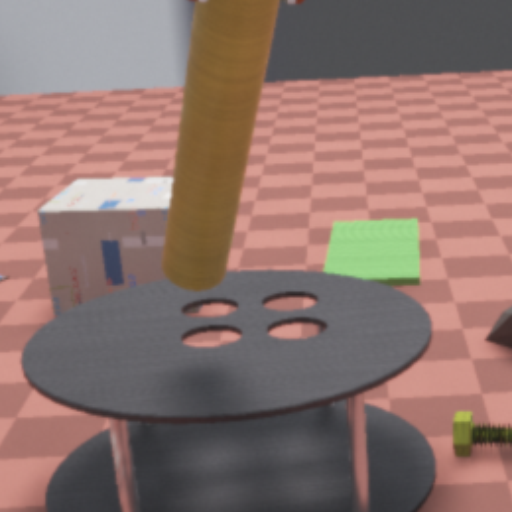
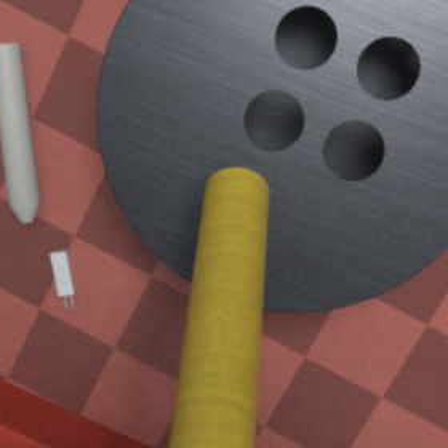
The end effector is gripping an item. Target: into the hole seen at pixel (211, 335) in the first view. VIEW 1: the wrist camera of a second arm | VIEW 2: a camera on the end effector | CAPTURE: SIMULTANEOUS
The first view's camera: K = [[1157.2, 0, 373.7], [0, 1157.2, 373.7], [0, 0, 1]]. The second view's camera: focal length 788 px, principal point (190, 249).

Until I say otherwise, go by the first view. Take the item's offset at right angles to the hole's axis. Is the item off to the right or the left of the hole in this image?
The left
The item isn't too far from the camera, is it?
No, it isn't.
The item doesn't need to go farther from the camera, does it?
Yes, it does.
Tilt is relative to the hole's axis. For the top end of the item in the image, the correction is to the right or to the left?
left
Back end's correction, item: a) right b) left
b
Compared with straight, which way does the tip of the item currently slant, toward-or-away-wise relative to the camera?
Away from the camera
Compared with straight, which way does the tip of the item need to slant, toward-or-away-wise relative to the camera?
Toward the camera
